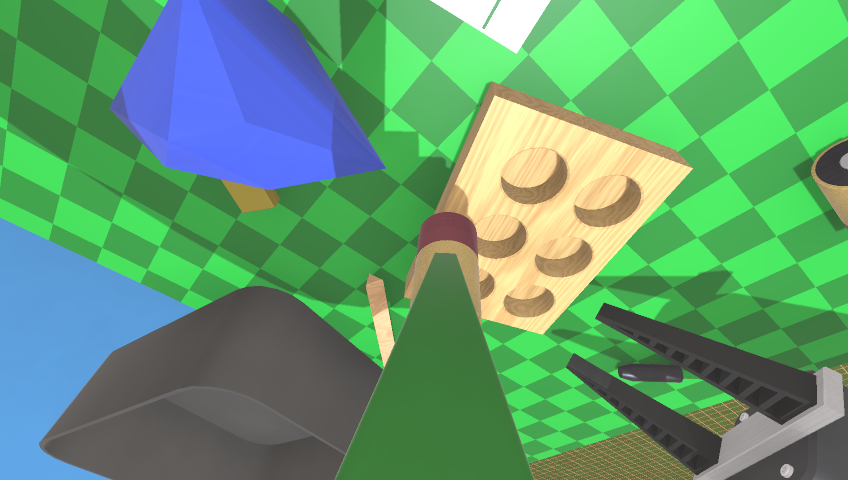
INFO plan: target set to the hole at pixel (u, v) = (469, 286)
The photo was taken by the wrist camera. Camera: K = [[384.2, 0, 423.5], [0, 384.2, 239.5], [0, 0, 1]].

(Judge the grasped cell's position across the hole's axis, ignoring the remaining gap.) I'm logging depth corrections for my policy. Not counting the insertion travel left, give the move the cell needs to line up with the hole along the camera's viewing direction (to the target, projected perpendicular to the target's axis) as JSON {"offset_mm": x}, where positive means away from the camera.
{"offset_mm": 37.4}

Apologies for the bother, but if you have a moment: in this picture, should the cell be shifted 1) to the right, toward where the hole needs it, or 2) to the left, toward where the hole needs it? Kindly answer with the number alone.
1

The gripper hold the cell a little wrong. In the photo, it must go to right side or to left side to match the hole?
Right side
